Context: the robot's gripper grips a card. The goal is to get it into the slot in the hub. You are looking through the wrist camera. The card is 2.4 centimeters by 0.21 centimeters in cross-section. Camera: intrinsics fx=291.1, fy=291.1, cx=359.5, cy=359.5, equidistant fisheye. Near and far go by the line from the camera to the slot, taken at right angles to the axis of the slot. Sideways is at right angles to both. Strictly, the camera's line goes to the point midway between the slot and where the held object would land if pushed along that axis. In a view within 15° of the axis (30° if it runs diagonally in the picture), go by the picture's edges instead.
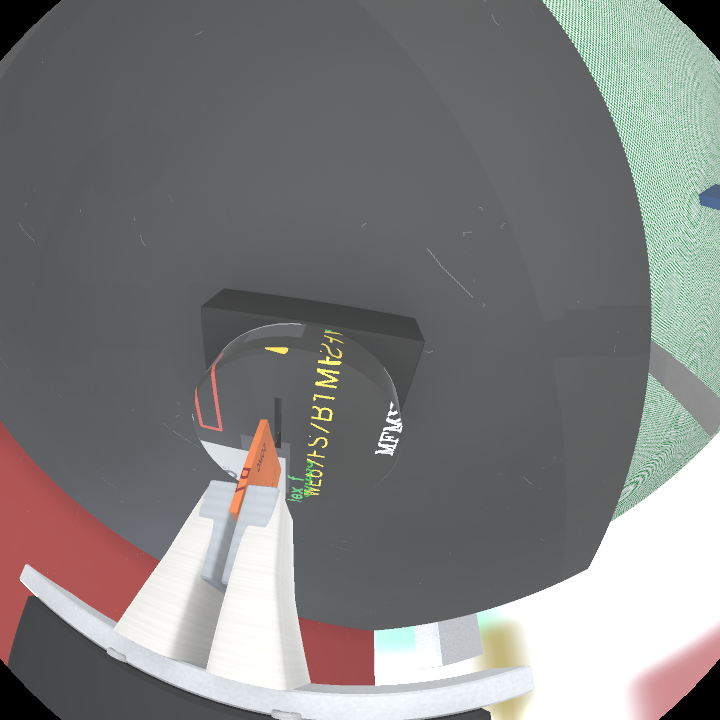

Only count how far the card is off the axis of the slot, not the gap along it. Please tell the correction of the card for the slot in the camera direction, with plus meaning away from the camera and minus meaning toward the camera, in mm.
-1 mm
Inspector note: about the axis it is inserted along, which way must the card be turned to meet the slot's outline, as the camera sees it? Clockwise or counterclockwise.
clockwise
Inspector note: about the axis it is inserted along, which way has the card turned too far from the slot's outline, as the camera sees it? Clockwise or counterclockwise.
counterclockwise
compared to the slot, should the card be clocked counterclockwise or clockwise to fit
clockwise
